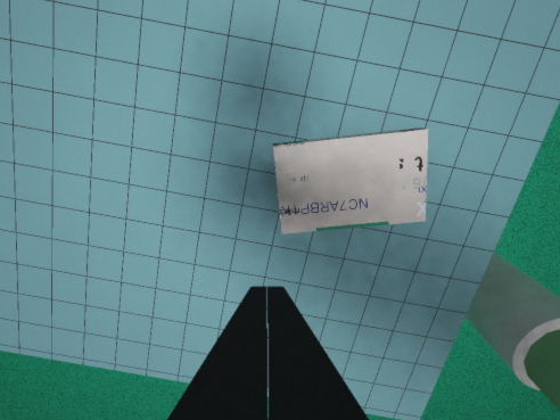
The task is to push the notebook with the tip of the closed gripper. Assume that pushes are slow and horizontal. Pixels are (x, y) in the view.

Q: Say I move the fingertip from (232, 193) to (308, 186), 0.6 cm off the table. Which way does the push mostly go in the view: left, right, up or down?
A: right

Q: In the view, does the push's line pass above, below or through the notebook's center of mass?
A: Through it

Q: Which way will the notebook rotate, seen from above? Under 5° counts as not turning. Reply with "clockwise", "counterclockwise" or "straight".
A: straight
